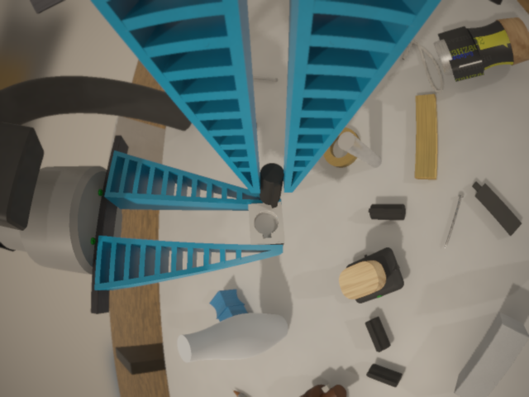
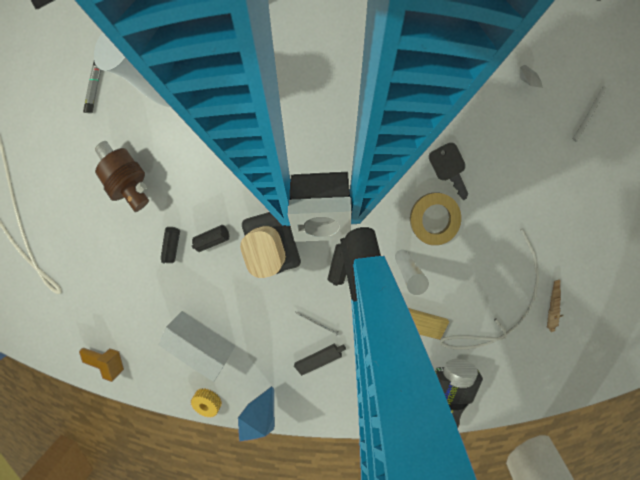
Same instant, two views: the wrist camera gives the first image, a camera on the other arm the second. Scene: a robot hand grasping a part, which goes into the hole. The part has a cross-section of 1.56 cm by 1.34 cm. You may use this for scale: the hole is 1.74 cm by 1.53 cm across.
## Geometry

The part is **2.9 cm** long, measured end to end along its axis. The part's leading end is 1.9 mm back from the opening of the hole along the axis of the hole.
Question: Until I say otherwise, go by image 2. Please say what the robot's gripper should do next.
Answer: Tilt the part's tail end 7° left and 3° closer to the camera, pivoting on its tip. Roll it 14° clockwise, as seen from its tail end. Shift the part 16.7 mm left and 3.9 mm closer to the camera. Then push it straight in.
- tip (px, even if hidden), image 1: [270, 196]
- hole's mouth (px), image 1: [266, 222]
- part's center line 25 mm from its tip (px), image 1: [272, 175]
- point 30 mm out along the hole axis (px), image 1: [265, 209]
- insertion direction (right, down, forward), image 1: [0.01, 0.33, 0.95]
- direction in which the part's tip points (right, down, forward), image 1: [-0.03, 0.45, 0.89]
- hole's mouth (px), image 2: [321, 227]
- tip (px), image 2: [360, 234]
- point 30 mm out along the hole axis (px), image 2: [321, 292]
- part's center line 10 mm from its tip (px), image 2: [364, 254]
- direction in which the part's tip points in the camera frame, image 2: [-0.14, -0.86, 0.49]
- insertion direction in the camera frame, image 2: [-0.01, -0.85, 0.53]
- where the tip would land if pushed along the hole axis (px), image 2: [359, 230]
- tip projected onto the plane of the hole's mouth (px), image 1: [270, 196]

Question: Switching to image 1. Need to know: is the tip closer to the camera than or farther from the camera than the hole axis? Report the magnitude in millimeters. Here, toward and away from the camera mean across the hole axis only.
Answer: farther, 16.9 mm

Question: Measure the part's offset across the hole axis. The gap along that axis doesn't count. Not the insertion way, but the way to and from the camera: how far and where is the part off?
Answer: 16.9 mm too far from the camera

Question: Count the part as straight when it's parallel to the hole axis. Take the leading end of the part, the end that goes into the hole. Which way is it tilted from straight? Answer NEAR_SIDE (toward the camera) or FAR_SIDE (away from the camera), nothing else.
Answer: NEAR_SIDE

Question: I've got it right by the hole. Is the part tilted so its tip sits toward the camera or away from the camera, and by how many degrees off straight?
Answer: Tip toward the camera, 8°
